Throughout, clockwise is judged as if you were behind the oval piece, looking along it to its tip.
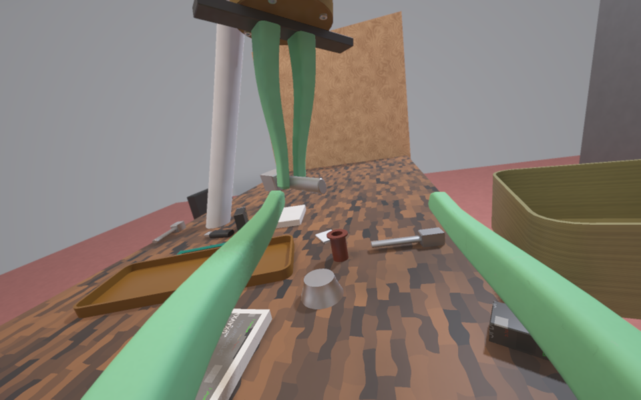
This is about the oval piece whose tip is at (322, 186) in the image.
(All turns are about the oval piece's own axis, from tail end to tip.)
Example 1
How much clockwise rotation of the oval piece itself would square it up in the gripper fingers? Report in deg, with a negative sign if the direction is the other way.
-16.5
